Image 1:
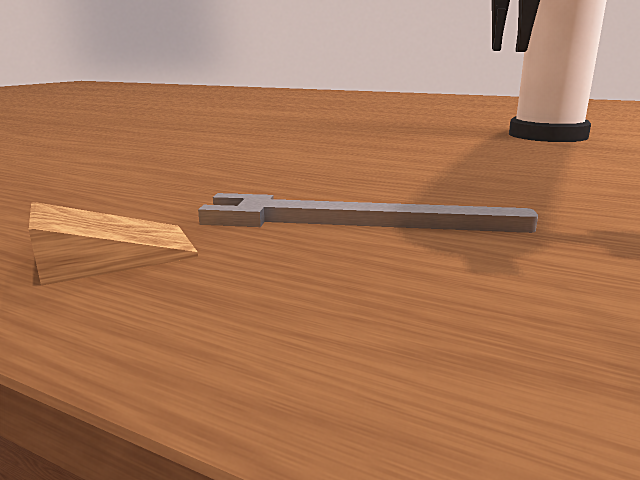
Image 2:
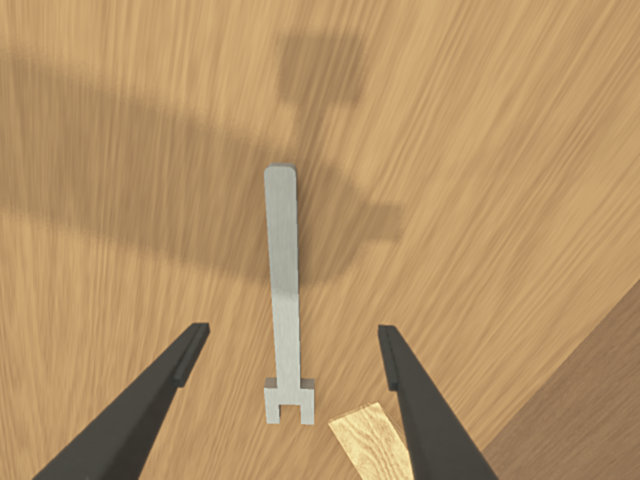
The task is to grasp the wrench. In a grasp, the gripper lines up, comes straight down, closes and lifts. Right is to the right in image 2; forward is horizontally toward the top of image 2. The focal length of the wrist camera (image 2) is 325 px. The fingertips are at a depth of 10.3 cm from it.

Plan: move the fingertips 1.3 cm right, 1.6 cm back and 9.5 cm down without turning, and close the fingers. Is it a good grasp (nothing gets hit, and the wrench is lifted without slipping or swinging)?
No.

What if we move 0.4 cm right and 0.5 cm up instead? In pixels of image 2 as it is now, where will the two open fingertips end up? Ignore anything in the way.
[218, 337] and [393, 340]

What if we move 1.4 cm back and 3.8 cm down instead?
[242, 293] and [362, 294]
